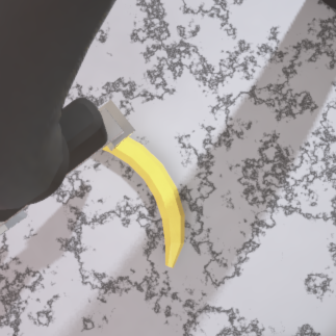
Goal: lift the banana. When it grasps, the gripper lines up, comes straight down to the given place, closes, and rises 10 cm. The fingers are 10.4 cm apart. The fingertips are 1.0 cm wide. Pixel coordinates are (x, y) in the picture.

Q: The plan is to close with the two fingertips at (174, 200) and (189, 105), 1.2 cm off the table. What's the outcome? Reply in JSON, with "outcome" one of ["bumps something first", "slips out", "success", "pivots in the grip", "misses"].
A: {"outcome": "bumps something first"}
